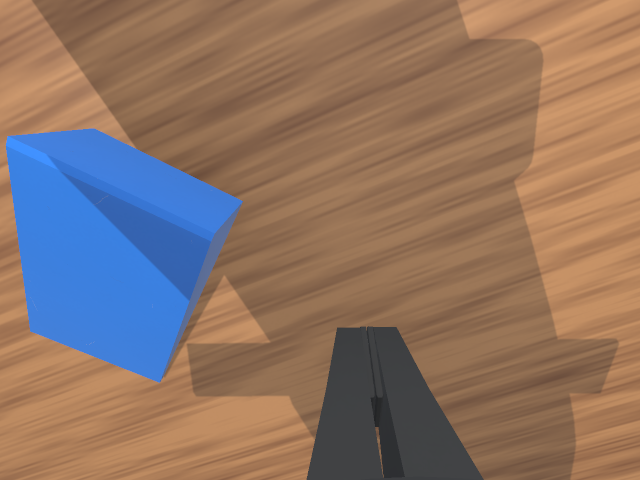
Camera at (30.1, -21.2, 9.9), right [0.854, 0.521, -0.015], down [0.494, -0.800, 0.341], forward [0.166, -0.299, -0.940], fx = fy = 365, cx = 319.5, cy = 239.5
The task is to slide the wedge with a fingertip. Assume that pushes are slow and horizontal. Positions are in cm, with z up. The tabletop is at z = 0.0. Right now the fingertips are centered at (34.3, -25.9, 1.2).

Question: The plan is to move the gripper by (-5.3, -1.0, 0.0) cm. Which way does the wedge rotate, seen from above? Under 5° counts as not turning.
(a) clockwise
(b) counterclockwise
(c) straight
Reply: c
